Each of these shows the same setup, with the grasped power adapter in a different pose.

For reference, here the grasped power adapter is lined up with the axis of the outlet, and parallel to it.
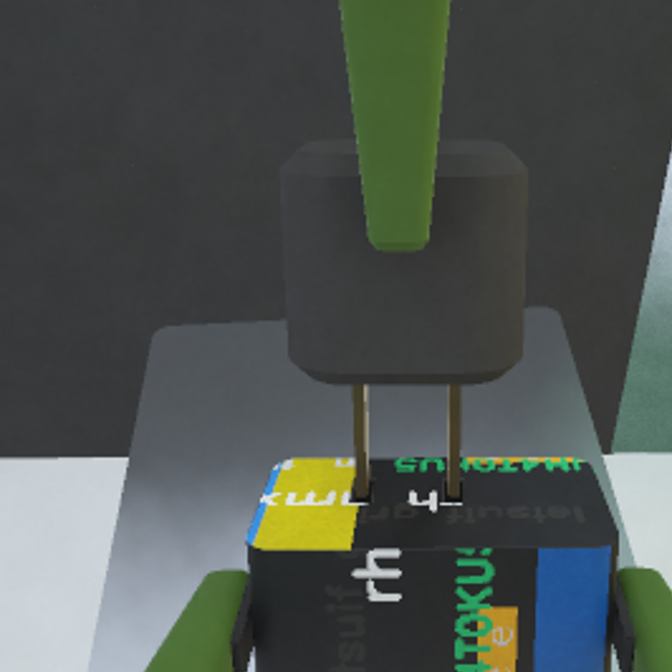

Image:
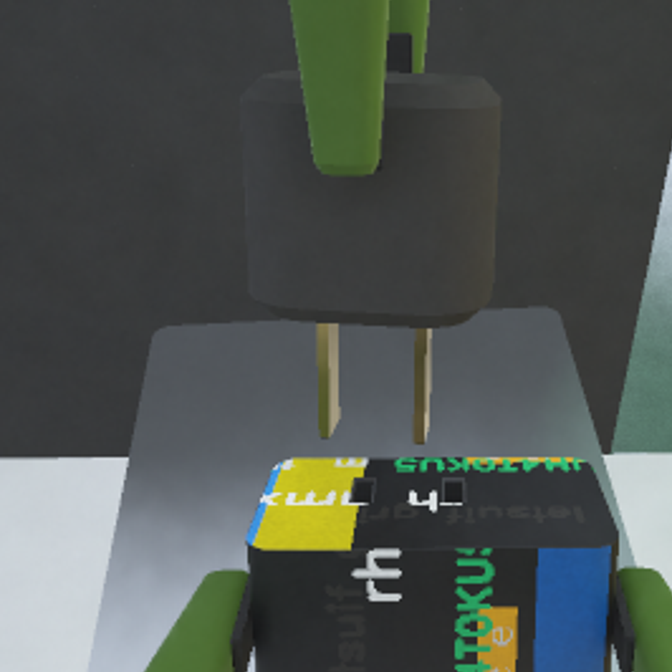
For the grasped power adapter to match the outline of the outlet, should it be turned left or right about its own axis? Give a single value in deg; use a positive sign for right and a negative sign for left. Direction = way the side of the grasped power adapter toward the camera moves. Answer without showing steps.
5.8
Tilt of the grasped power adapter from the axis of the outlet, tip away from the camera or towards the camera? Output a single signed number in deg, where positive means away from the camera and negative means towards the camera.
2.5
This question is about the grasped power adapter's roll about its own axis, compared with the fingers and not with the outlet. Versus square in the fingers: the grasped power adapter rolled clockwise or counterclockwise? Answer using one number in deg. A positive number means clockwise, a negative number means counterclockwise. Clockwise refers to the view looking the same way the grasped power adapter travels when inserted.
0.0
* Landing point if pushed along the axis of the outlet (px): (376, 490)
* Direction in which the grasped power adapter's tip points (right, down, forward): [-0.03, 0.94, 0.34]

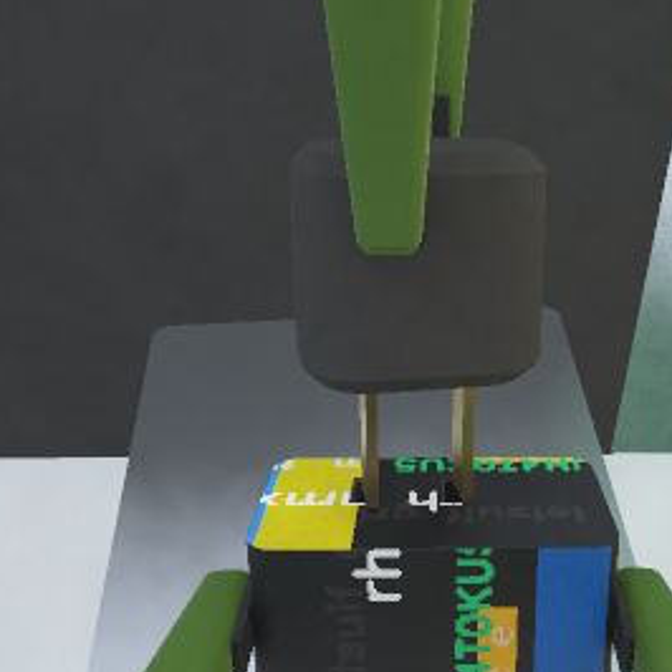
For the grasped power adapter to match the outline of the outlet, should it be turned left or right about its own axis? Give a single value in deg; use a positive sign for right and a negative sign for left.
-10.8
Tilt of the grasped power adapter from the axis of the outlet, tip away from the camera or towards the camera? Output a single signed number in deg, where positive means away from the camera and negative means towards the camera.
0.0
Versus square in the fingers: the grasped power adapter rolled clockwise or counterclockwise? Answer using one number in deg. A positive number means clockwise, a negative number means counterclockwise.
-17.2
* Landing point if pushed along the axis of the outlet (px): (417, 499)
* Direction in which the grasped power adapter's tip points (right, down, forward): [0.00, 0.95, 0.30]

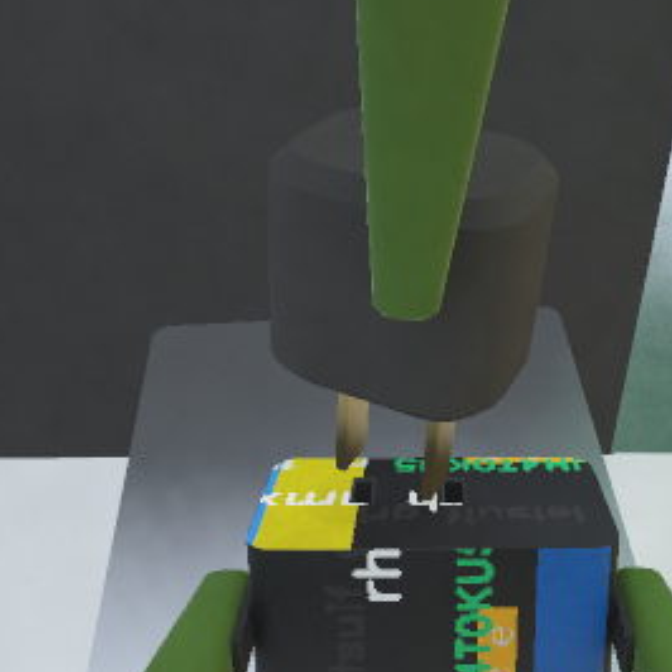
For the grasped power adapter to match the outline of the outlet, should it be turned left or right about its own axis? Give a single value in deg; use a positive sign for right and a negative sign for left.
22.5
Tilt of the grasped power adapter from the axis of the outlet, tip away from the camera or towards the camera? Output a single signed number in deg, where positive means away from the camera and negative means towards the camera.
16.0
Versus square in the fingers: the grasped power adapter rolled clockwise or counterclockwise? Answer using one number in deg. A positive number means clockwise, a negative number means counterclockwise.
23.1
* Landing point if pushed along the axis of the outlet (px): (392, 493)
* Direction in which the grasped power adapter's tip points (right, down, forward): [-0.10, 0.84, 0.54]

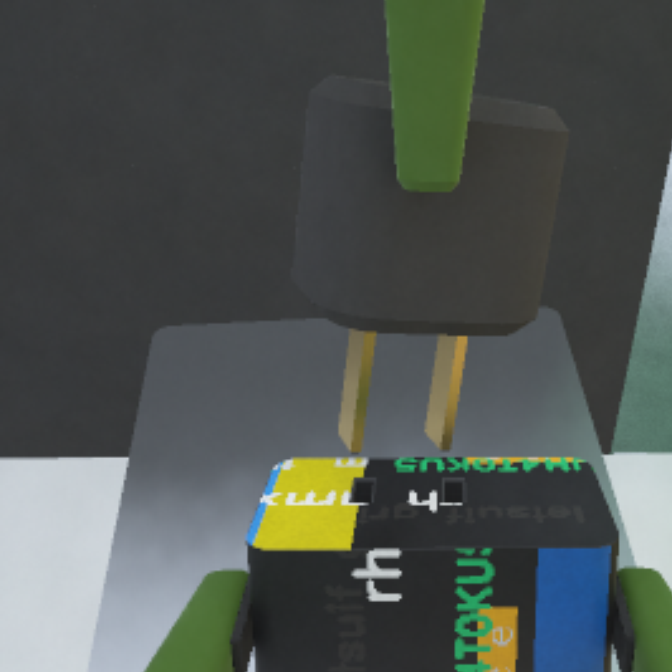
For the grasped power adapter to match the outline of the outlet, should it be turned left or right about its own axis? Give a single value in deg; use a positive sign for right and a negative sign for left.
-20.4
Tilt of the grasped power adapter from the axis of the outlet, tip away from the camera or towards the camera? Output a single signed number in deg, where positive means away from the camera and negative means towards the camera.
-0.1
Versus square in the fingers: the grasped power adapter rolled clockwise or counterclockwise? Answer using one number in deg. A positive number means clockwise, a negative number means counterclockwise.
-20.3
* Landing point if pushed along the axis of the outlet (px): (394, 491)
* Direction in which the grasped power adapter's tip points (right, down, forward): [-0.14, 0.95, 0.29]

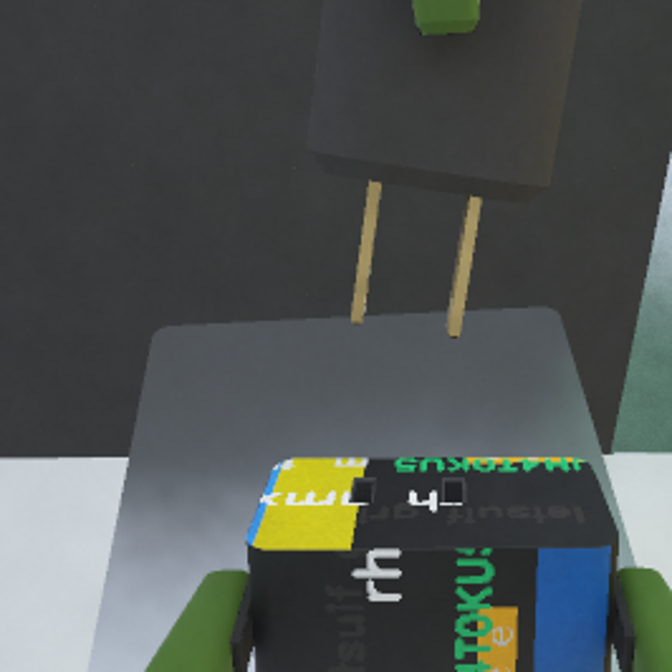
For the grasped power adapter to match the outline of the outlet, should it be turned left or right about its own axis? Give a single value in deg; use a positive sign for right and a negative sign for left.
-1.4
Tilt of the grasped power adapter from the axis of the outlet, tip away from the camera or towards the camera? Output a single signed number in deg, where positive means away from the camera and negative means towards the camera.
-3.5
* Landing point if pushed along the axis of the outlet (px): (406, 489)
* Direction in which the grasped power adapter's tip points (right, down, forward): [-0.15, 0.96, 0.23]

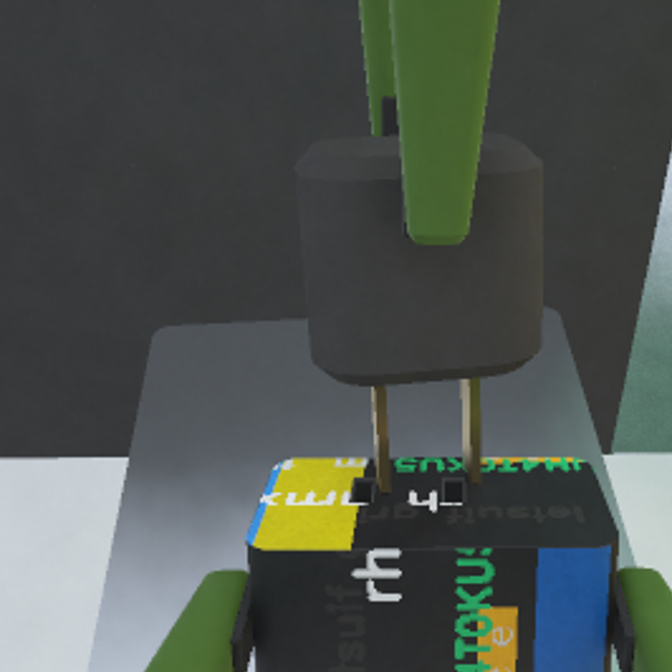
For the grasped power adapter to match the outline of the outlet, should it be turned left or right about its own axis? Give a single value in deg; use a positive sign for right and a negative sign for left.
-8.5
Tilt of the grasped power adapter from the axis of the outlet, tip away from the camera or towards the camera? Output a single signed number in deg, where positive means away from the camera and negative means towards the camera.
1.9
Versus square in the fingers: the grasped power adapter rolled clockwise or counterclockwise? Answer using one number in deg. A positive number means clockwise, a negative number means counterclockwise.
0.1
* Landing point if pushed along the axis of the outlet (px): (428, 483)
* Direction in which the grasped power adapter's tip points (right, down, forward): [0.03, 0.94, 0.33]

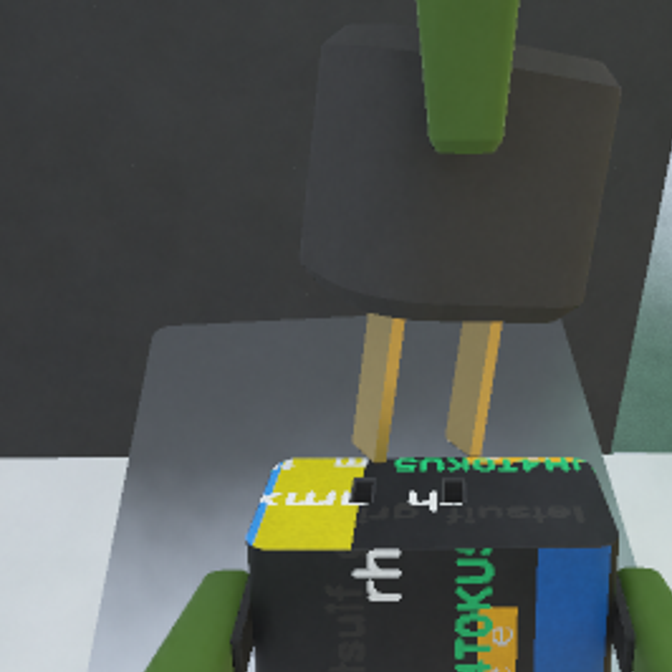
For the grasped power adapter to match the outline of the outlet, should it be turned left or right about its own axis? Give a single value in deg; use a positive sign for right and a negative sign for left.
-27.7
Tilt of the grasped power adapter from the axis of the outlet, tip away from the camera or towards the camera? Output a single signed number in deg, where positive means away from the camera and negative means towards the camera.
-2.4
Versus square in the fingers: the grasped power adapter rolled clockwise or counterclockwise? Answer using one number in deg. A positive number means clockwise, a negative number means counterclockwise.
-27.5
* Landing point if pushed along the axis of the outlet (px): (417, 545)
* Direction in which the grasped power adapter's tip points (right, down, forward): [-0.14, 0.96, 0.25]
